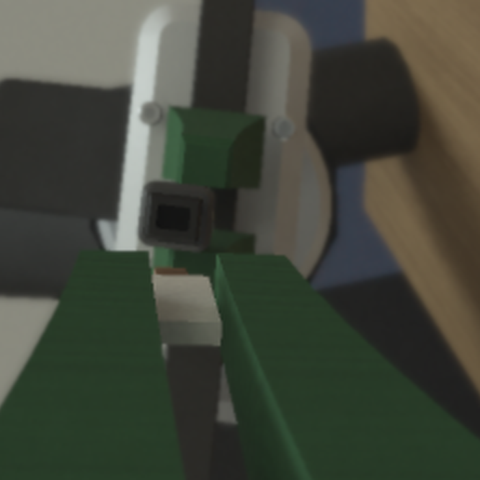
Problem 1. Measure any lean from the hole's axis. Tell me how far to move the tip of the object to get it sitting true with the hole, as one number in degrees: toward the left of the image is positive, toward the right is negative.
-6.1°
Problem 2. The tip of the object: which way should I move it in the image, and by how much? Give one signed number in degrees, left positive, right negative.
-6.1°
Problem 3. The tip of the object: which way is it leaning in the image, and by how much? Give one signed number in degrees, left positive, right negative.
6.1°
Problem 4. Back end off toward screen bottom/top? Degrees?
Toward screen bottom, 4.8°
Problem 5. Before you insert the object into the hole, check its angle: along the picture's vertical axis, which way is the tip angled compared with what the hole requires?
Up
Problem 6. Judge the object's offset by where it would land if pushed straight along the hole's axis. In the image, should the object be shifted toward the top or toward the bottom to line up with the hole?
Toward the top
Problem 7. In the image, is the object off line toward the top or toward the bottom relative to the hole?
Toward the bottom
